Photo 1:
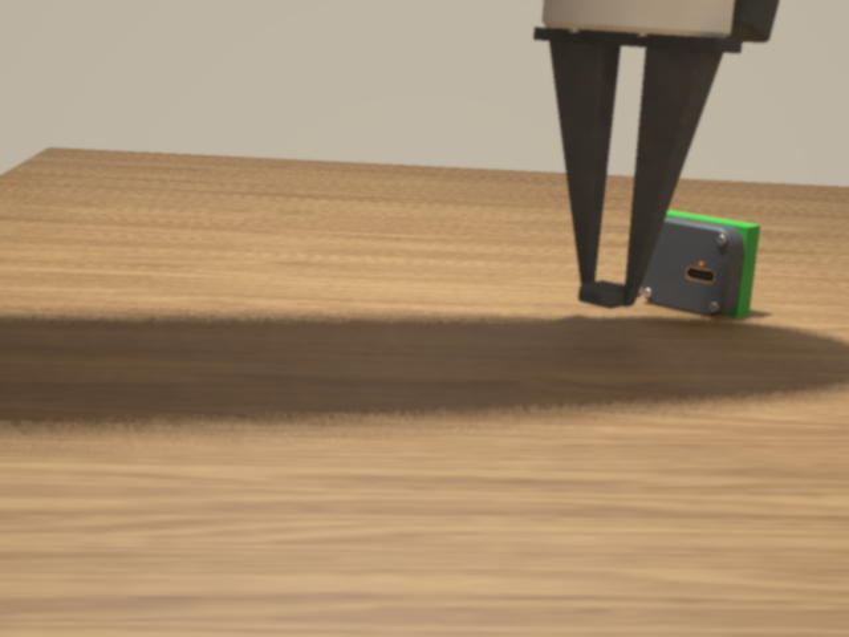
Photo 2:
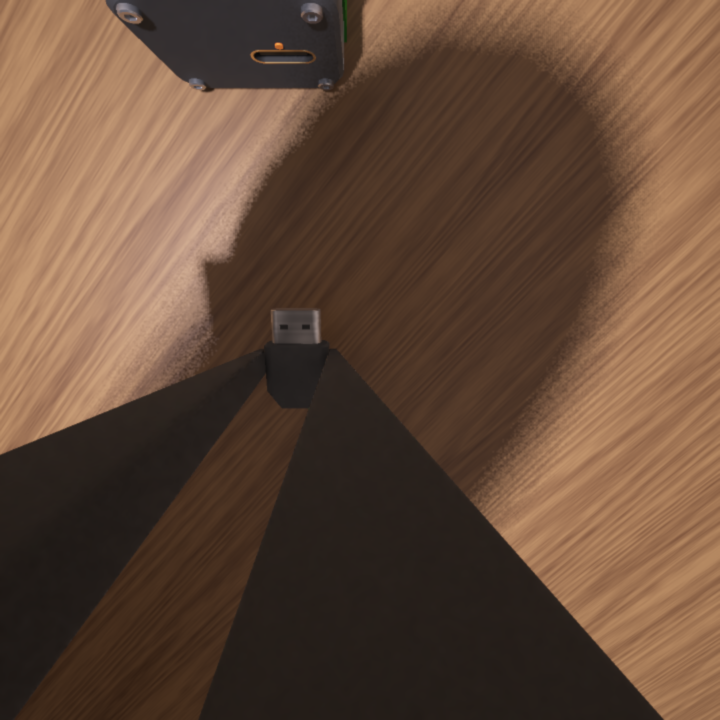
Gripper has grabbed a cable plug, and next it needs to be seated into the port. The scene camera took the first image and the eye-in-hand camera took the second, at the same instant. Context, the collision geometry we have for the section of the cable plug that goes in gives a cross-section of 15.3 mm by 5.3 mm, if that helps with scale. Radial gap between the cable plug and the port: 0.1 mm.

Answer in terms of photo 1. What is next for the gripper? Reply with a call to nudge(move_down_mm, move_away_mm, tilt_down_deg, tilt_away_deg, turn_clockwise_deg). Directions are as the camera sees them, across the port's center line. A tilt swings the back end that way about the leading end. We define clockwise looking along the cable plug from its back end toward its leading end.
nudge(0.0, 0.1, 0, 0, 0)
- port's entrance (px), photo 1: (700, 274)
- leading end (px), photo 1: (628, 289)
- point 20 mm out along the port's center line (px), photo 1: (679, 279)
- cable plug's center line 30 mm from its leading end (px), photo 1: (592, 297)
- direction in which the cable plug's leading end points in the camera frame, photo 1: [0.67, -0.13, 0.73]
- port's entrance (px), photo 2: (283, 56)
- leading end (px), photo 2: (295, 309)
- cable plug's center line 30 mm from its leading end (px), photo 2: (299, 399)
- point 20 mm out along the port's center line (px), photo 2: (287, 142)
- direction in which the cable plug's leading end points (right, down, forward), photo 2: [0.00, -0.96, -0.27]
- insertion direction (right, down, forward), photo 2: [0.00, -0.96, -0.27]
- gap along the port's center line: 66 mm
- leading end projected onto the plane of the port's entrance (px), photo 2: (283, 56)
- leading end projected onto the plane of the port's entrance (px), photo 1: (700, 274)
